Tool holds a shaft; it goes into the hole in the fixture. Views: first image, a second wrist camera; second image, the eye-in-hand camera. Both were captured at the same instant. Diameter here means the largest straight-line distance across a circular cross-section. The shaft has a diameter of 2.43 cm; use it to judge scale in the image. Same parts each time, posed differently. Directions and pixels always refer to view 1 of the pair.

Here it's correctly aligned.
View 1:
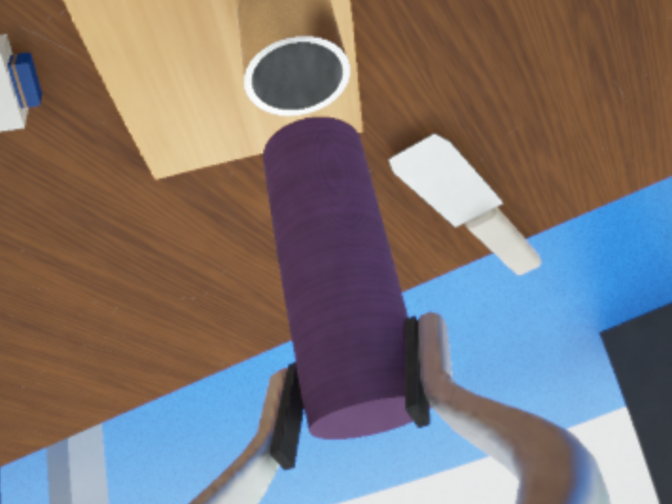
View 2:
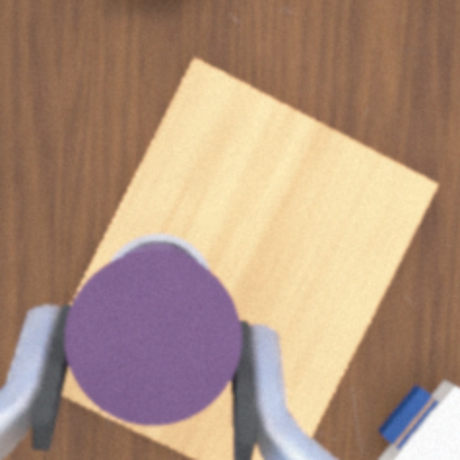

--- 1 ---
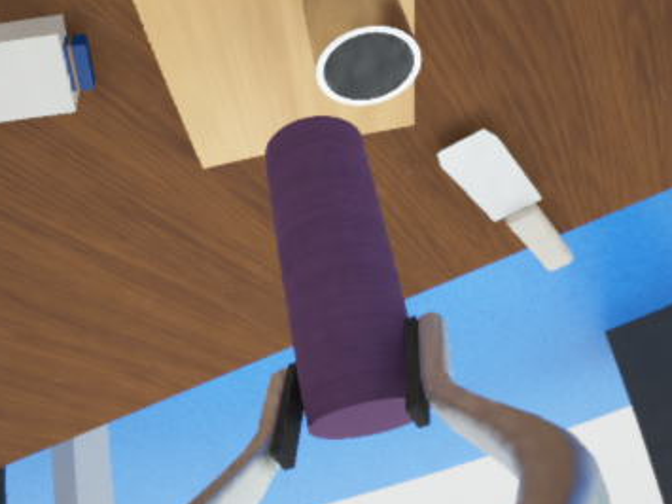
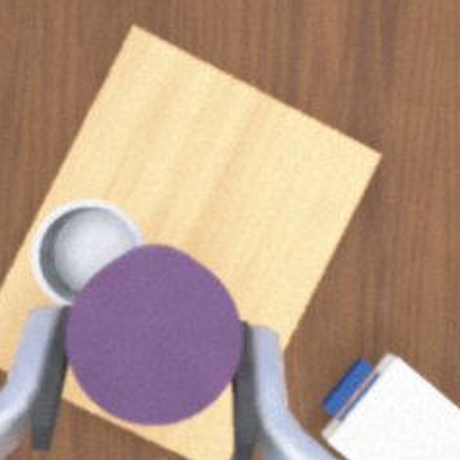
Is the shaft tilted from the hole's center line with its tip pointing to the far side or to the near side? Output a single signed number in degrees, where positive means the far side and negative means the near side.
0.0
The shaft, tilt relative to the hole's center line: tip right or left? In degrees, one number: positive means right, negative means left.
0.0
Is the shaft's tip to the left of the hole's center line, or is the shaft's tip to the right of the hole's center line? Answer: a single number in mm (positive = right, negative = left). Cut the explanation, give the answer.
-19
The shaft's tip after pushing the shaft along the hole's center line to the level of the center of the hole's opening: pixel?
[300, 80]

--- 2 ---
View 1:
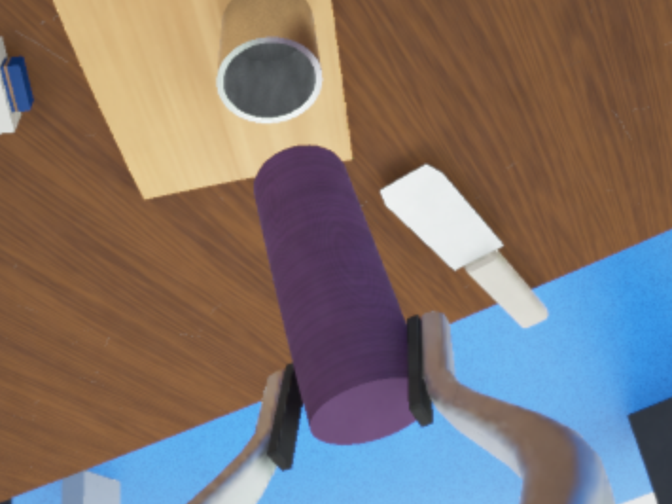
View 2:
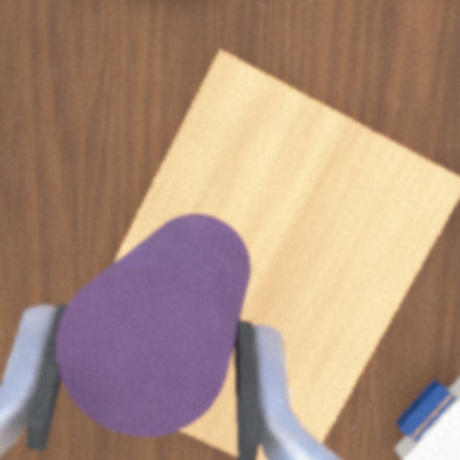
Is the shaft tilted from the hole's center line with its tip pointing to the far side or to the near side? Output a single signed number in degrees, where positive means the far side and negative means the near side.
+3.8
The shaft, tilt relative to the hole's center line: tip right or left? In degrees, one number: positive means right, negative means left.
-7.0
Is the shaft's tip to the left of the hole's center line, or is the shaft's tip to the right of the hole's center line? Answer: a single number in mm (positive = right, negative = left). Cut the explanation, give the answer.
+6
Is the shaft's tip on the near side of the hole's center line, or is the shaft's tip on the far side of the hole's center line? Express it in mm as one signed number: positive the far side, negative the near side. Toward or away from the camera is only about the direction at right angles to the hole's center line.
+14
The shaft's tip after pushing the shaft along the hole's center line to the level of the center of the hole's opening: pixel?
[294, 118]

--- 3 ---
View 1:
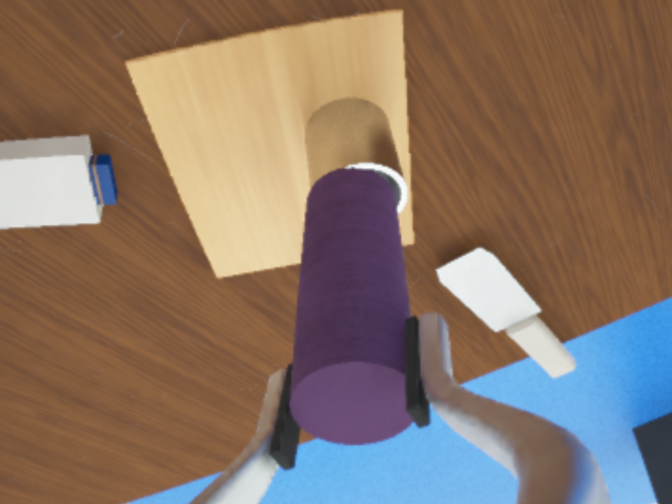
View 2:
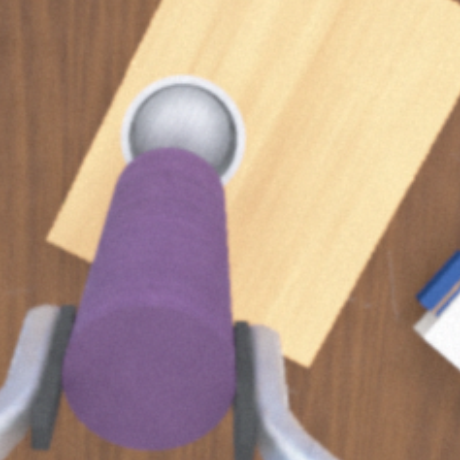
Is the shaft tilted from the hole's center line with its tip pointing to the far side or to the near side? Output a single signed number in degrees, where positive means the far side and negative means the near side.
+14.3
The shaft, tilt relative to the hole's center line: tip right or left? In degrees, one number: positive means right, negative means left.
+4.7
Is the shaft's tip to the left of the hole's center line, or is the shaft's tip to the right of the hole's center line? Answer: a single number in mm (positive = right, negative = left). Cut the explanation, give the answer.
-3
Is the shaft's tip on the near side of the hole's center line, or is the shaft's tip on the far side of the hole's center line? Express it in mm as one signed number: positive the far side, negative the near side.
-13
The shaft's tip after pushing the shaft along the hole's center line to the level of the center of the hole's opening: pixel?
[345, 170]

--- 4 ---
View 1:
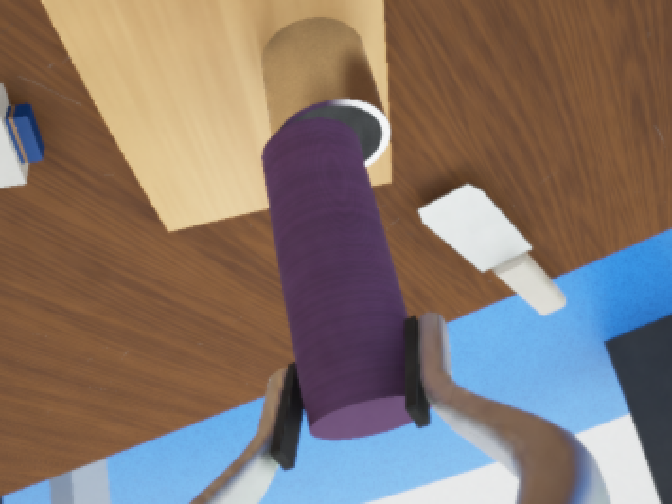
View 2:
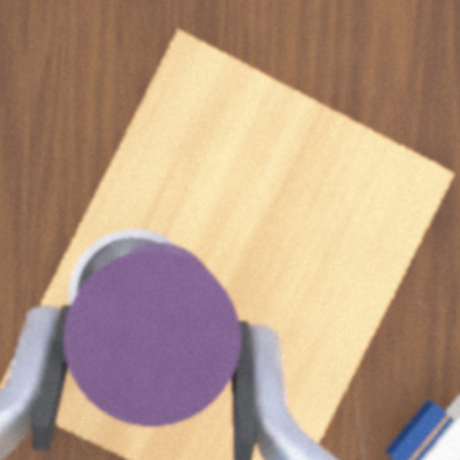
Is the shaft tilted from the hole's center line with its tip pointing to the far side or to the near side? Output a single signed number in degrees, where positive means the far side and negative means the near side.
+0.2
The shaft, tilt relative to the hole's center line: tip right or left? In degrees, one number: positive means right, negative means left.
-0.6
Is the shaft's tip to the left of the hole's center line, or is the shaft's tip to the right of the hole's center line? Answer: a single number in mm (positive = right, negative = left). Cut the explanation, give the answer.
-6
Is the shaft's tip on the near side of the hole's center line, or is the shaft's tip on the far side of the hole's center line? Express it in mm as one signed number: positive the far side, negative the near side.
+2
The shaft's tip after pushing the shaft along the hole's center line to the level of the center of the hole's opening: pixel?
[310, 152]
